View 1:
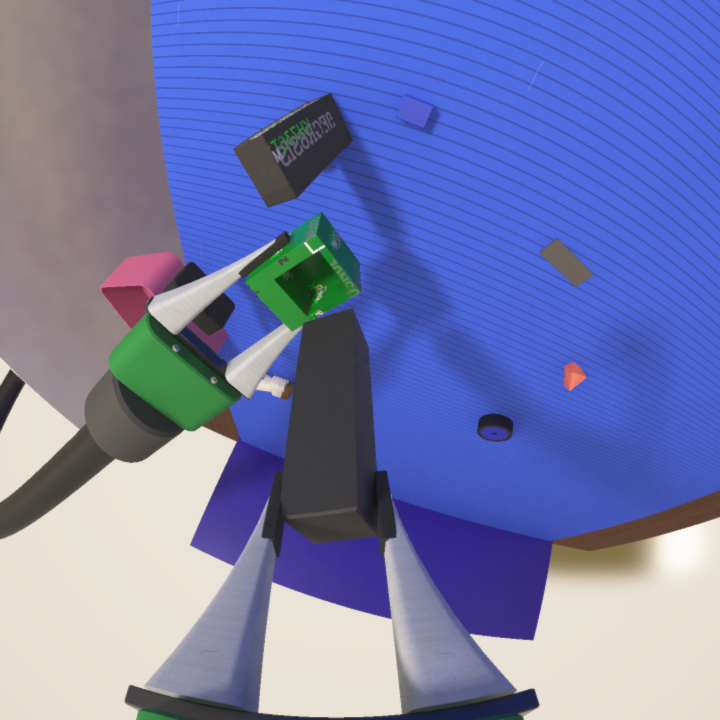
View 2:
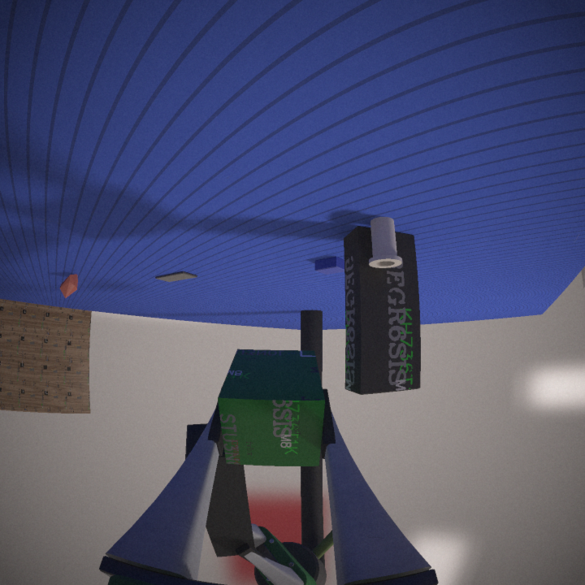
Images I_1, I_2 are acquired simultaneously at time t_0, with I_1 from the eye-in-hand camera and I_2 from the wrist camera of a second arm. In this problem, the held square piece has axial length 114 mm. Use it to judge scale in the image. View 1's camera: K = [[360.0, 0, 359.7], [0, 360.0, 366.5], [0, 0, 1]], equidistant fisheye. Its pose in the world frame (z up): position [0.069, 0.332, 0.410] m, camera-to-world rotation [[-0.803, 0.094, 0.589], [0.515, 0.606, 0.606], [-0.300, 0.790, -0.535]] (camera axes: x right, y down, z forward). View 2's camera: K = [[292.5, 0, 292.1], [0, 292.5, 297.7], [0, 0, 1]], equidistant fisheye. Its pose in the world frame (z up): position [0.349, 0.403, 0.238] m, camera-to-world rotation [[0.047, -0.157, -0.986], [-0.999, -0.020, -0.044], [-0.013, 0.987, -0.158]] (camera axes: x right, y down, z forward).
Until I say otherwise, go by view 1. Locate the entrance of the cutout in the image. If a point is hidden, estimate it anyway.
x=312, y=285

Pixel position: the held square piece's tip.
x=336, y=333

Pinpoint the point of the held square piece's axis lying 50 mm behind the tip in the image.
x=334, y=399

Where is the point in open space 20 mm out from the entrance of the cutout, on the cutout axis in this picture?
x=309, y=306

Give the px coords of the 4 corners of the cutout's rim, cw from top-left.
x=273, y=279, x=318, y=250, x=351, y=291, x=307, y=316

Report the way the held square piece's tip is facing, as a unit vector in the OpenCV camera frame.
[-0.03, -0.69, 0.73]

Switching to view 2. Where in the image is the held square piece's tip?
x=212, y=438

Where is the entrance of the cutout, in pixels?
x=270, y=427

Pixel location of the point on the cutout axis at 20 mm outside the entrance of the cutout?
x=271, y=453

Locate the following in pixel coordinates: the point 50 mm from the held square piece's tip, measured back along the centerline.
x=223, y=494

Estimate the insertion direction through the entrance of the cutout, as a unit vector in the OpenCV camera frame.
[0.02, -0.97, -0.23]

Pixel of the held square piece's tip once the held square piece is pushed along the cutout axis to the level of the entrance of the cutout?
x=211, y=429

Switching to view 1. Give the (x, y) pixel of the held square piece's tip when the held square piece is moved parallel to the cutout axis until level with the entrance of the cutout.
x=337, y=327

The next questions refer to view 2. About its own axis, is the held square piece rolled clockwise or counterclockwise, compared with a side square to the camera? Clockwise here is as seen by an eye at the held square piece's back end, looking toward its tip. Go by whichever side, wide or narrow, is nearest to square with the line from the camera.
Counterclockwise

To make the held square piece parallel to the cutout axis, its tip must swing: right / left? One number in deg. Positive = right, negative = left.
0

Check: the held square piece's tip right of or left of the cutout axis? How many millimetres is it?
Left, 31.4 mm

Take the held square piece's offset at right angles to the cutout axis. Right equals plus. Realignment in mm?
31.4 mm

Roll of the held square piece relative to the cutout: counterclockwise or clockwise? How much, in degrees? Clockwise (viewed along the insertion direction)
Clockwise, 14°

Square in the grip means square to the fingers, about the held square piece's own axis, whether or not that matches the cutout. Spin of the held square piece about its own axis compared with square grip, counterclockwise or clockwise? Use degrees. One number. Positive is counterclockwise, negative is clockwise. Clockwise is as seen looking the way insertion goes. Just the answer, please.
+20

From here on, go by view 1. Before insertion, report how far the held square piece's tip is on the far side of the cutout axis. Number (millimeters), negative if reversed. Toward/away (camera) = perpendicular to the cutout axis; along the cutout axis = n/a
+27.0

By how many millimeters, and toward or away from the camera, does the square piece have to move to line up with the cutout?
27.0 mm toward the camera.
